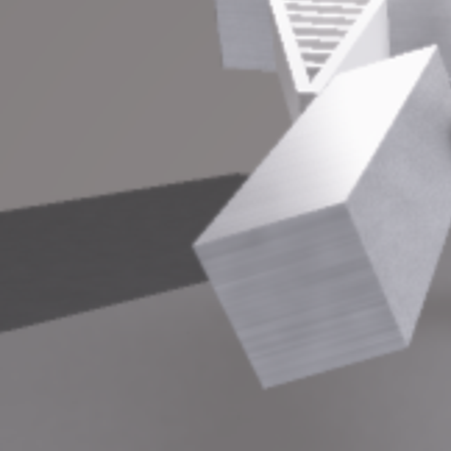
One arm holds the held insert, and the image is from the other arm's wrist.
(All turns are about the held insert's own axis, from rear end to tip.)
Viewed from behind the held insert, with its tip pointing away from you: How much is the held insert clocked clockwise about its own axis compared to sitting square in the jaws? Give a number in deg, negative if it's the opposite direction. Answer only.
19
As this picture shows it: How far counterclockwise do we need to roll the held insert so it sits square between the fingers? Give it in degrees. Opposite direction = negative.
-19
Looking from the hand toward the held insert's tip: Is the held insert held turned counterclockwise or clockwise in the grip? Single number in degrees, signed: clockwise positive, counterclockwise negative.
19
